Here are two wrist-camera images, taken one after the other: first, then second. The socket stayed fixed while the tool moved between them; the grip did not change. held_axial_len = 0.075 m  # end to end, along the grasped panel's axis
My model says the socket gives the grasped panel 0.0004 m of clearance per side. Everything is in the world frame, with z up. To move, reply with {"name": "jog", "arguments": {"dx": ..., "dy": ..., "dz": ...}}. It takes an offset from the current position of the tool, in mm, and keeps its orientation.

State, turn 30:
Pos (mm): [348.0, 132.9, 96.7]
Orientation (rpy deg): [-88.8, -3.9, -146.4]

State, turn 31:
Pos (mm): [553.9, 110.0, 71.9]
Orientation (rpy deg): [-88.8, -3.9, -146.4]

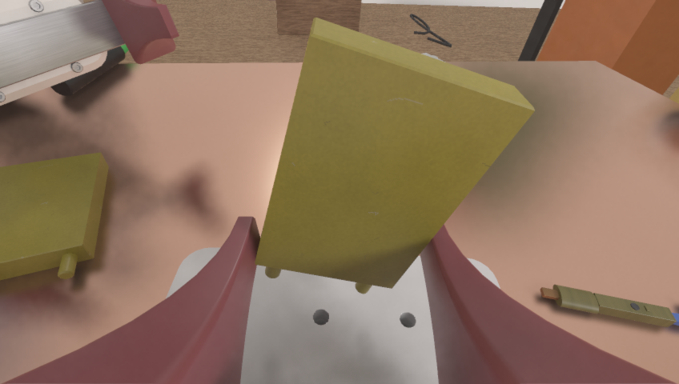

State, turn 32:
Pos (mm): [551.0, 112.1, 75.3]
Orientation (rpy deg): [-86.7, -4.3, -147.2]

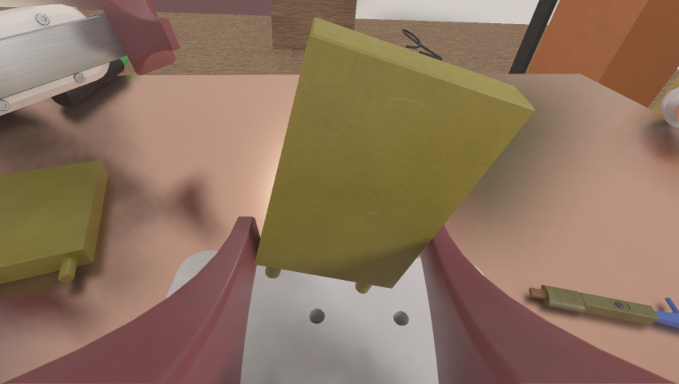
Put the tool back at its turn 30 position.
{"name": "jog", "arguments": {"dx": -203.0, "dy": 20.8, "dz": 21.4}}
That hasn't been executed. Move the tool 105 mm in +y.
{"name": "jog", "arguments": {"dx": 0.0, "dy": 105.0, "dz": 0.0}}
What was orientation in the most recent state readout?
[-86.7, -4.3, -147.2]
